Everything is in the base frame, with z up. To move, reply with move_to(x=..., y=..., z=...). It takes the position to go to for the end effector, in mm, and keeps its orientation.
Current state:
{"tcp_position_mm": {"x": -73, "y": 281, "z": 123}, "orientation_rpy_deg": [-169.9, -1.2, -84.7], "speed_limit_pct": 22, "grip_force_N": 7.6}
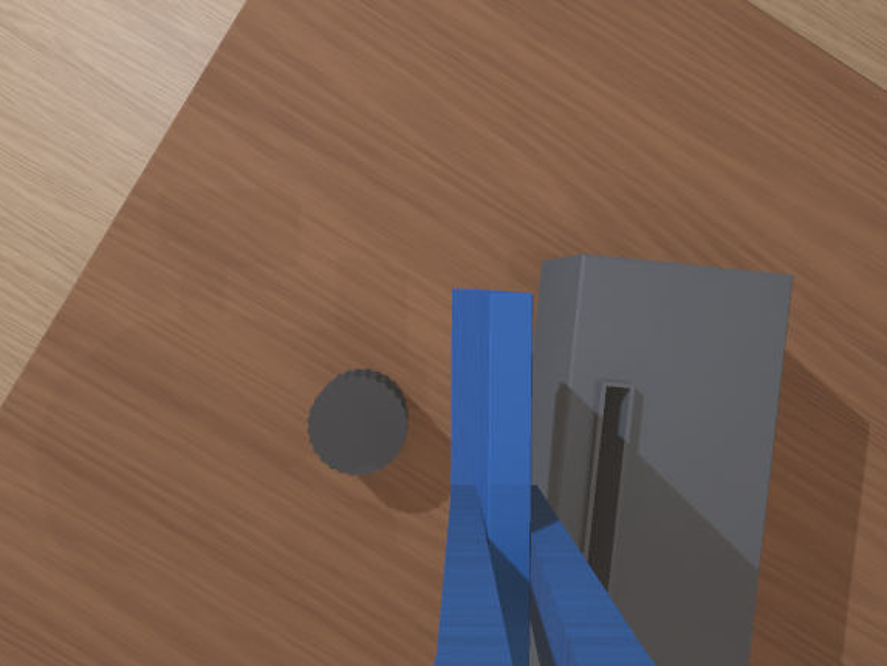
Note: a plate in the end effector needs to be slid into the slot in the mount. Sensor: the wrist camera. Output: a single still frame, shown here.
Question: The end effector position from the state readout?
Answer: {"x": -73, "y": 281, "z": 123}

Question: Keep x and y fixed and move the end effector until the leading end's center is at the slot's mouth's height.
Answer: move_to(x=-73, y=281, z=110)
